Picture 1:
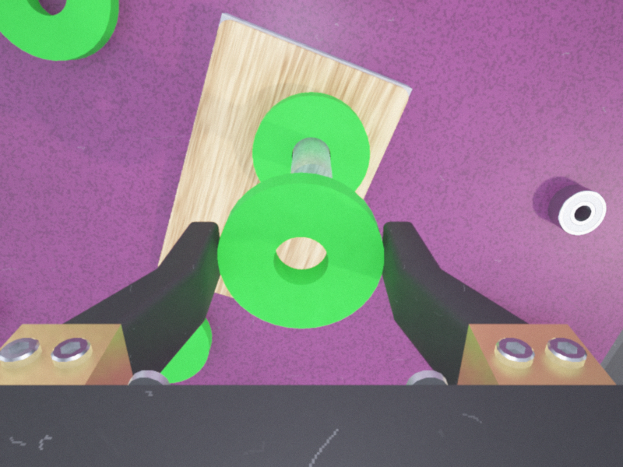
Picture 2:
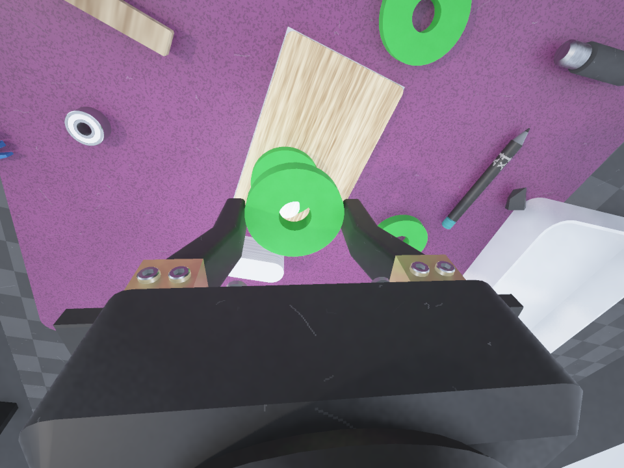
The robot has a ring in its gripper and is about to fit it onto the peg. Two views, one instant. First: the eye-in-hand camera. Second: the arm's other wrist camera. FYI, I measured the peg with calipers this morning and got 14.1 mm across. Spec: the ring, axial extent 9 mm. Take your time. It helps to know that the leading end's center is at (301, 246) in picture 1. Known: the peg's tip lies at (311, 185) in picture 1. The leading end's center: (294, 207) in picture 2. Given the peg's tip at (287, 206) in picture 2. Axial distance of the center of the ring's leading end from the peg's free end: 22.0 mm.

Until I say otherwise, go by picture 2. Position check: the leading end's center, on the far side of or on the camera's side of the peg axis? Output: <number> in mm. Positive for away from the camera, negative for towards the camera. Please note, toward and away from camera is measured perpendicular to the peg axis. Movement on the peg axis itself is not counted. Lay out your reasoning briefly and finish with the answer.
Picture 2: leading end at (294, 207), peg at (287, 206)
Picture 1: leading end at (301, 246), peg at (311, 185)
Let g be the gap along the axis, d the offset away from picture 2's camera, and s the offset to the right in picture 2
s ≈ 3.6 mm
In picture 2 it looks 0.6 mm out along the axis: 0.45 g + 0.89 d - 0.02 s = 0.6
In picture 1 it looks 17.7 mm out along the axis: 0.35 g - 0.93 d + 0.08 s = 17.7
Solving: g = 22.1 mm, d = -10.4 mm
Answer: -10.4
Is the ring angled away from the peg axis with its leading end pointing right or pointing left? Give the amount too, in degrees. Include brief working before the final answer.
Leading end at (294, 207)
10 mm back along its center line: (295, 218)
If it were straight, that would be at (295, 218)
The difference has a component of 0.0 px left
At about 2.22 px/mm, that's 0.0 / 2.22 = 0.0 mm
Its back end leans asin(0.0 / 10) = 0° that way
Answer: 0°
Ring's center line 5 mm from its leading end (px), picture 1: (301, 255)
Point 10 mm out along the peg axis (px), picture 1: (311, 196)
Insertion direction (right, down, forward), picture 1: [0.00, -0.45, 0.90]
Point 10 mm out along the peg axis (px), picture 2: (287, 215)
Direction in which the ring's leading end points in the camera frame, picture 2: [-0.10, -0.53, 0.84]
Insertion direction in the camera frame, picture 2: [-0.10, -0.53, 0.84]
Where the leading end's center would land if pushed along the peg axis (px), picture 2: (292, 189)
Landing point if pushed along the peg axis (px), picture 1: (302, 215)
